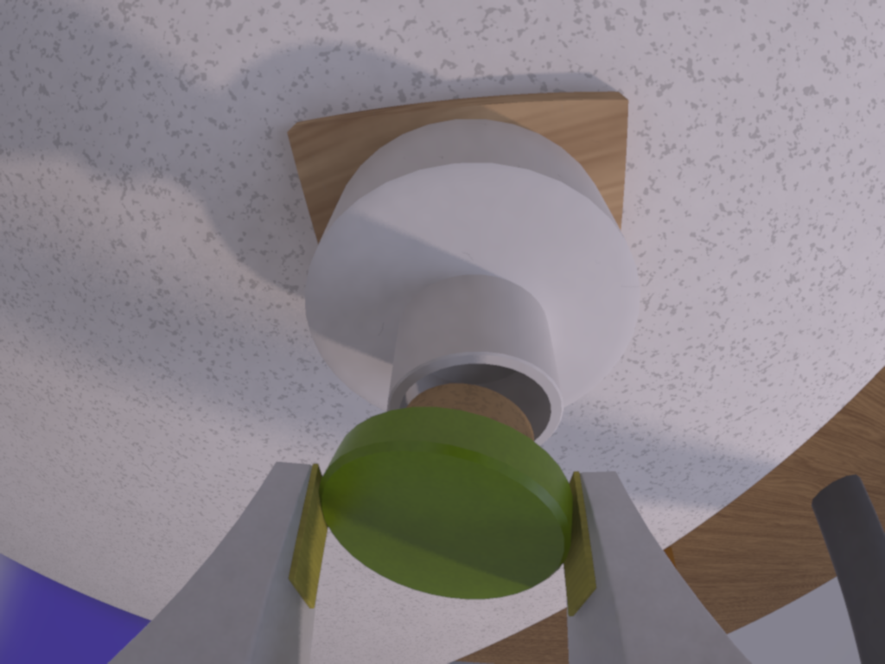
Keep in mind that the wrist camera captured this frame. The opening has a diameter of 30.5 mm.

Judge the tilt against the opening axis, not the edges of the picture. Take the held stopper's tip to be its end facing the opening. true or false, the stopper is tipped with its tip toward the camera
false
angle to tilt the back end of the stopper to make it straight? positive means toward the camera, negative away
-10.1°
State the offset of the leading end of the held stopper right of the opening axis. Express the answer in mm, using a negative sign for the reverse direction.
-2
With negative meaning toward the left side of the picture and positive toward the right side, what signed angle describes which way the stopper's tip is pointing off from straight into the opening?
+10.4°
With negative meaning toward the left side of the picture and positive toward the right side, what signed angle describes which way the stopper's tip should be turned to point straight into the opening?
-10.4°
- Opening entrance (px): [475, 417]
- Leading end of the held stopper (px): [466, 437]
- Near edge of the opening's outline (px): [475, 363]
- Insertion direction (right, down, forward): [0.03, -0.65, 0.76]
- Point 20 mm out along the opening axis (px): [476, 505]
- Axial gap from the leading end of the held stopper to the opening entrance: 5 mm
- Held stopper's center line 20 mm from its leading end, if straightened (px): [466, 530]
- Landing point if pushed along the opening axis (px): [466, 417]
